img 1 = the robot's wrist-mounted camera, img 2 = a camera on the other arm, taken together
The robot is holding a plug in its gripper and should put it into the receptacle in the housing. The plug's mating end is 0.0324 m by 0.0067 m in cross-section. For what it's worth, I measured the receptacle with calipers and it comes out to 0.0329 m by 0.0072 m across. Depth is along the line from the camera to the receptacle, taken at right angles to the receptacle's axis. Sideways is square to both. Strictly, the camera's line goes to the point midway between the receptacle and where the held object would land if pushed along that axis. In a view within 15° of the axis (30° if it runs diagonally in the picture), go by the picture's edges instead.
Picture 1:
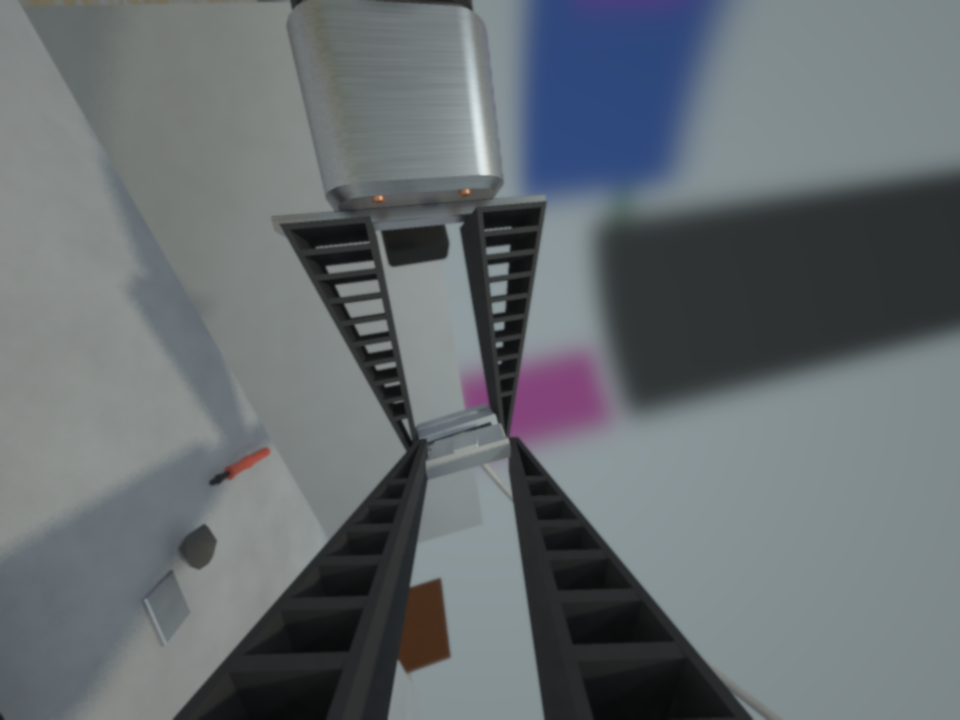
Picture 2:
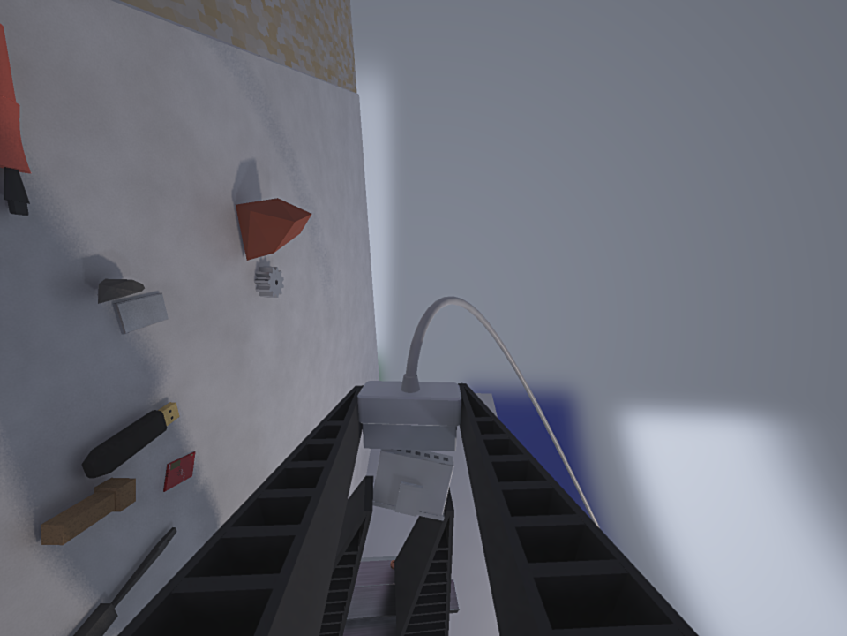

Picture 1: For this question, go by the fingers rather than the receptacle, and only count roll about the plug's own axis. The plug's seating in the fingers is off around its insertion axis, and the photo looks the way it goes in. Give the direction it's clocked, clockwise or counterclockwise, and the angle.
counterclockwise, 15°

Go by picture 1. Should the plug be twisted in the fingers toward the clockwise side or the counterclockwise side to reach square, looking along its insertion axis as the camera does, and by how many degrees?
the clockwise side, 15 degrees

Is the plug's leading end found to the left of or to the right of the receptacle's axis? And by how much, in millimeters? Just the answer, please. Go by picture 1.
right, 3 mm

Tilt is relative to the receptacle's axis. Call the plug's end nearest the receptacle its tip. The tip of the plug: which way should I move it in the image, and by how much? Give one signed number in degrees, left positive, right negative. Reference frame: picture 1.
10°

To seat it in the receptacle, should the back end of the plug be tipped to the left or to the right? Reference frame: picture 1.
right
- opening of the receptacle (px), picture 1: (461, 438)
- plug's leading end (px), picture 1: (469, 438)
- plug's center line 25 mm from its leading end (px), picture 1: (468, 457)
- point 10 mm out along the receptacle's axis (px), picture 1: (464, 444)
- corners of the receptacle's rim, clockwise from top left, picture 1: (426, 442), (491, 421), (494, 435), (430, 456)
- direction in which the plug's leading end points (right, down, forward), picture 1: [-0.02, -0.04, 1.00]
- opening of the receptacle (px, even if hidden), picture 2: (410, 440)
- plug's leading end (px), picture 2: (417, 453)
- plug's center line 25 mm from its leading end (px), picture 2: (407, 502)
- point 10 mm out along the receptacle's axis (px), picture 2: (410, 460)
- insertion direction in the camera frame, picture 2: [0.00, -0.98, -0.17]
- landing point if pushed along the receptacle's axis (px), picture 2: (417, 441)
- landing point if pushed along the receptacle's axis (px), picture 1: (467, 435)

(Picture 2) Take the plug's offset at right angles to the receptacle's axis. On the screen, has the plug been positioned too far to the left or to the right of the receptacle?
It has been positioned too far to the right.

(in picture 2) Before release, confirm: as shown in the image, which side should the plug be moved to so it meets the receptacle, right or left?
Left
